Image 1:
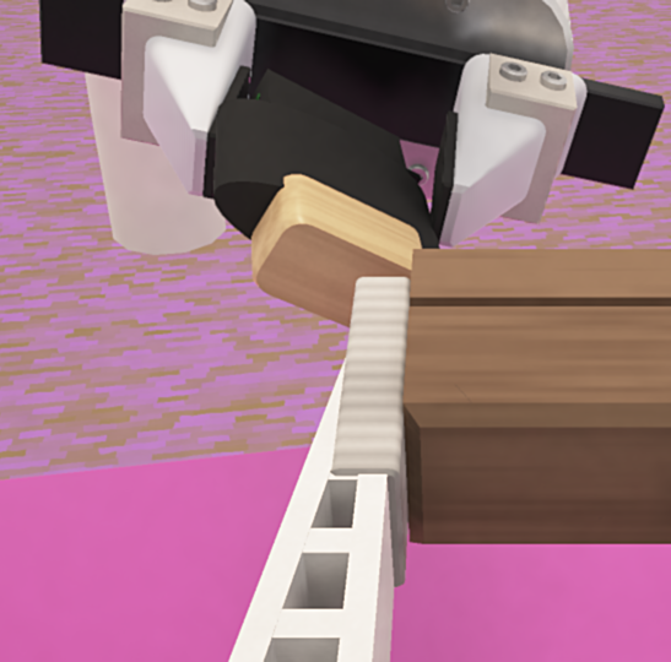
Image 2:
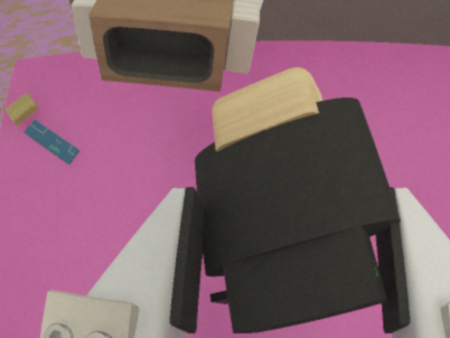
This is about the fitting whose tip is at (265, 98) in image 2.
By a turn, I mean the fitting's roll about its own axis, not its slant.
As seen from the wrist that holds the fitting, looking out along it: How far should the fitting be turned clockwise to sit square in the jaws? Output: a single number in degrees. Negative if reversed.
+21
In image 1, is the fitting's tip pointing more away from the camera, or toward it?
Toward
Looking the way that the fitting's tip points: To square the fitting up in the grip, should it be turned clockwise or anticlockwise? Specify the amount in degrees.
Clockwise, 21°
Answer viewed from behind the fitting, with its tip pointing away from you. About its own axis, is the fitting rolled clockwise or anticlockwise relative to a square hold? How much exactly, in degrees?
Anticlockwise, 21°
